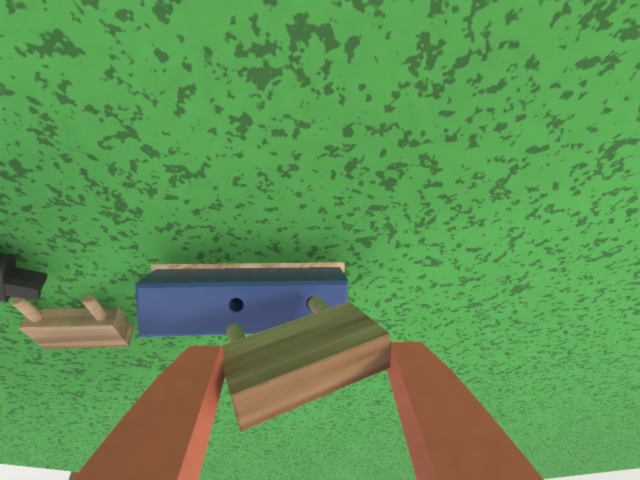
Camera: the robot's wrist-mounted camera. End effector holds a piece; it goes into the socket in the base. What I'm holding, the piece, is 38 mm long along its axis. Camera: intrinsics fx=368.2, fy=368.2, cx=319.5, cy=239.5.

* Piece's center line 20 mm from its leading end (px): [294, 343]
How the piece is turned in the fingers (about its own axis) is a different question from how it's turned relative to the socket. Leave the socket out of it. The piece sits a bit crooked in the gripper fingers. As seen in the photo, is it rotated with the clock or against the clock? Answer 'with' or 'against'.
against
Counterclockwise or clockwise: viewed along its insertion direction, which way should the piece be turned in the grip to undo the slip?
It should be turned clockwise in the grip.
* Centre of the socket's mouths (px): [275, 304]
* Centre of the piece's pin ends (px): [275, 315]
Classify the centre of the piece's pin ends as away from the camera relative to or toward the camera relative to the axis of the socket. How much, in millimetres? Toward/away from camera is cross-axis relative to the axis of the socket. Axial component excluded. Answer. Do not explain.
0.4 mm toward
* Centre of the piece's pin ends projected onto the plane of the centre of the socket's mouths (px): [276, 303]
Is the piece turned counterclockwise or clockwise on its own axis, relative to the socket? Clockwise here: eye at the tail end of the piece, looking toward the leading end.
Counterclockwise
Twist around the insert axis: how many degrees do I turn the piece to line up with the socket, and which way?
12°, clockwise
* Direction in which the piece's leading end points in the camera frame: [-0.38, -0.20, 0.90]
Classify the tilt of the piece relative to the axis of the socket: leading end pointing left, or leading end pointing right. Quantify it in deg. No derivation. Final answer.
17° left
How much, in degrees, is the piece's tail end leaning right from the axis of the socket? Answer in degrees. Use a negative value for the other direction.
17
